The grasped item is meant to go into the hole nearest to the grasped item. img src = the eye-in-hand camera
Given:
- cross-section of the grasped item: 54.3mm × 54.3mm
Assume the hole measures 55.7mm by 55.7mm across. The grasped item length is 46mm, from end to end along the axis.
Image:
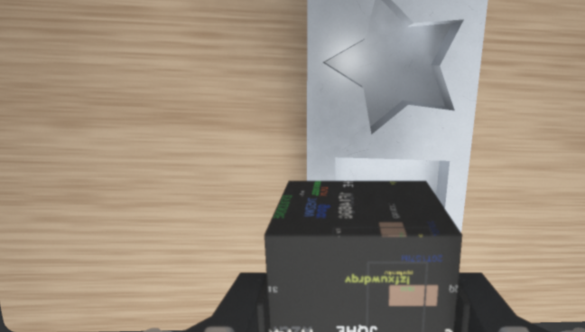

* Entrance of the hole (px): x=389, y=212
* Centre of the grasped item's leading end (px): x=356, y=242
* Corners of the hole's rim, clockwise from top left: x=334, y=157, x=449, y=160, x=439, y=264, x=332, y=260
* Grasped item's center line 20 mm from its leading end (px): x=358, y=269
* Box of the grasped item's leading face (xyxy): [288, 180, 426, 300]
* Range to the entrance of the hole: 18.8 cm
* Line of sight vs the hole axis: 24.5°
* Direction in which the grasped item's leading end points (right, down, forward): [0.00, -0.24, 0.97]
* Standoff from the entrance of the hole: 33 mm
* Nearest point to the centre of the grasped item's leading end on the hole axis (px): x=397, y=245
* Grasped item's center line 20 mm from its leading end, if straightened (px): x=358, y=269
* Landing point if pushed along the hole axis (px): x=355, y=210

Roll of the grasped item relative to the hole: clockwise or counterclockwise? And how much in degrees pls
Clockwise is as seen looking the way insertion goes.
1.6° counterclockwise

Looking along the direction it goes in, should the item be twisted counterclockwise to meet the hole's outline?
No.

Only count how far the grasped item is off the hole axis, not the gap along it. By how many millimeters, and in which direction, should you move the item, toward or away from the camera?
4 mm away from the camera

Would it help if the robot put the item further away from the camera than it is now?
Yes

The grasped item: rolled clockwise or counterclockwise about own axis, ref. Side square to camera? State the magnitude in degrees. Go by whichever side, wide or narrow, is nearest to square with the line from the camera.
4.1° clockwise

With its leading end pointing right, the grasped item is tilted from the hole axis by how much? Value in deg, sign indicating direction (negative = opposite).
-0.5
